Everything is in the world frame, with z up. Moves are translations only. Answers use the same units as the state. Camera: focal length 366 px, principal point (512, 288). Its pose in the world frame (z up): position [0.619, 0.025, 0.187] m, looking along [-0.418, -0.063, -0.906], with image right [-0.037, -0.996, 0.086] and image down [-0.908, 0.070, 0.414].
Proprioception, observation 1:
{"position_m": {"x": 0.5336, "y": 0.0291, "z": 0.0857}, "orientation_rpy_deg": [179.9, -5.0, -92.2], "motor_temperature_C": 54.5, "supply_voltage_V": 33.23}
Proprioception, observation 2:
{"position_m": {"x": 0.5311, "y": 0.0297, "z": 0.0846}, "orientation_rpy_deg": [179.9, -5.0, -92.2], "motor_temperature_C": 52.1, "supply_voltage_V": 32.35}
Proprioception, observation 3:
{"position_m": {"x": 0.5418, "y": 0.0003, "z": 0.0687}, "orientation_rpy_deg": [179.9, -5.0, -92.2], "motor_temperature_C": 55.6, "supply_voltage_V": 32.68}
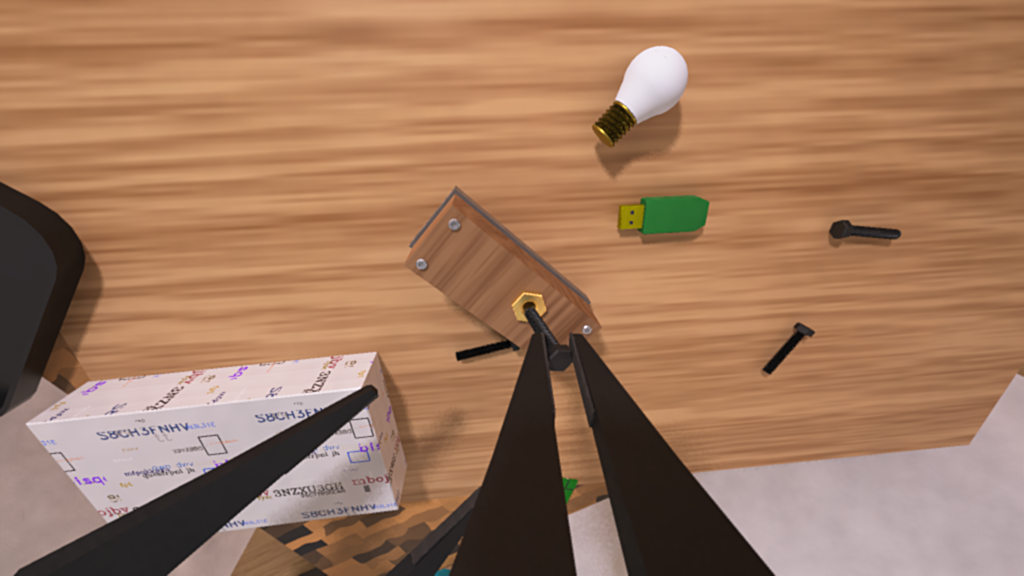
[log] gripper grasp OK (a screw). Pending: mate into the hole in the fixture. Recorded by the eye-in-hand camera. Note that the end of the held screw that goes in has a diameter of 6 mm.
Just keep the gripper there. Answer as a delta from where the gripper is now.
{"x": 0.0000, "y": 0.0000, "z": 0.0000}
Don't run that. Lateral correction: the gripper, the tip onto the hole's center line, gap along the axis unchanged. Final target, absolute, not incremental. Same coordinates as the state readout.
{"x": 0.5427, "y": 0.0003, "z": 0.0687}
